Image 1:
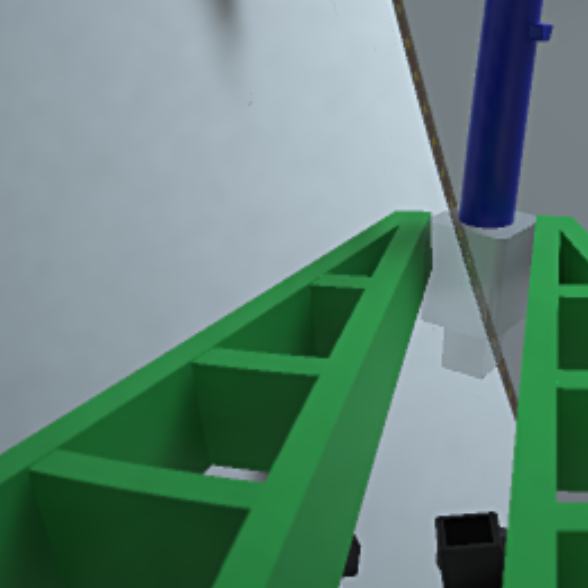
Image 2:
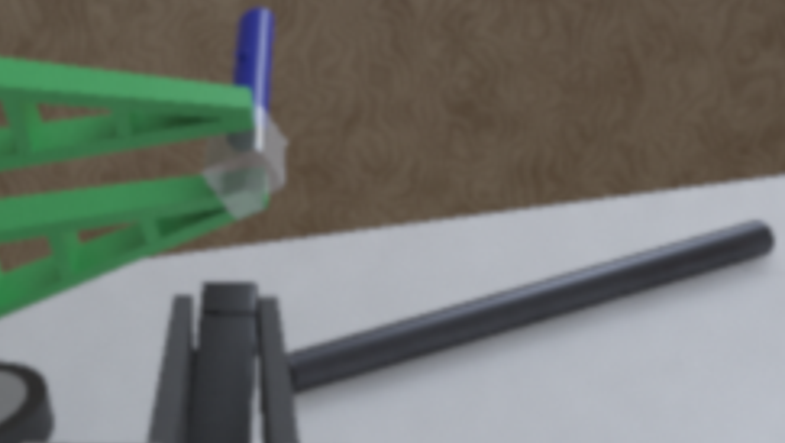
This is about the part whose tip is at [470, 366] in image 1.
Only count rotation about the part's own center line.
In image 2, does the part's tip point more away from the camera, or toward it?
Toward
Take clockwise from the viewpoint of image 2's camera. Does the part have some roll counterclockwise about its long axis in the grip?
Yes
